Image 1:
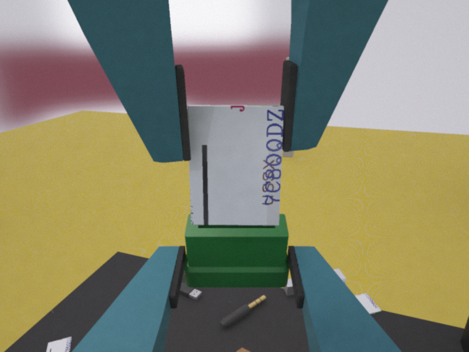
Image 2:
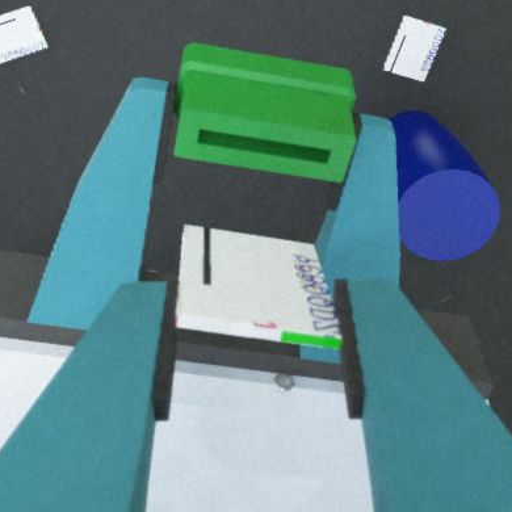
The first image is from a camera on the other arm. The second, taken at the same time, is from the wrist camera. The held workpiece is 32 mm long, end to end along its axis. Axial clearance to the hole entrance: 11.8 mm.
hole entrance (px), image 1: [236, 224]
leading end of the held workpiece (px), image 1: [235, 223]
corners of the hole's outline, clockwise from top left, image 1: [198, 221], [274, 221], [275, 228], [197, 228]
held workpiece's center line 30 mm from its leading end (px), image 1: [235, 113]
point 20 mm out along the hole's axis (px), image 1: [236, 173]
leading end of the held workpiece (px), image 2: [248, 239]
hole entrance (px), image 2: [264, 146]
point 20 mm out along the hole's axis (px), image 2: [264, 217]
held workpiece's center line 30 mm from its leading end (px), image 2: [259, 325]
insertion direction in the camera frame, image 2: [0.01, -0.55, 0.83]
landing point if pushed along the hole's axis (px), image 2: [249, 198]
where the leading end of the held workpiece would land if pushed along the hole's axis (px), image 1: [235, 254]
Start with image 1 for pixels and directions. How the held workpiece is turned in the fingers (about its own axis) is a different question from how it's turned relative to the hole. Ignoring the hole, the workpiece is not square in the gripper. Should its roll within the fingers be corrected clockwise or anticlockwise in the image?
Anticlockwise
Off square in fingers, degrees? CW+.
+12°
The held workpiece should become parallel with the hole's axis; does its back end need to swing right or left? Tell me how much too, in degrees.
0 degrees
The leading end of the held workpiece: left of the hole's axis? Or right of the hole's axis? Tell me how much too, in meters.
left, 0.0005 m
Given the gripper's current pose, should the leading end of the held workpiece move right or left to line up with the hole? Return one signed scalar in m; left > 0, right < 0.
-0.0005
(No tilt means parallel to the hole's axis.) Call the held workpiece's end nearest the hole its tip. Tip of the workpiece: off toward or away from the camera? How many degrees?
Toward, 19°
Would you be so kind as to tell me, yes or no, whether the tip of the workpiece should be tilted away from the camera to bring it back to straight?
Yes
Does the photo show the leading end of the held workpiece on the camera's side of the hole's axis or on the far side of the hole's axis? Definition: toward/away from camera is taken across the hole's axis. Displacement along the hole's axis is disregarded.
camera's side
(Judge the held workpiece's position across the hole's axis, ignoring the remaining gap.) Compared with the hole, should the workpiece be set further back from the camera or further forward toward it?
Further back
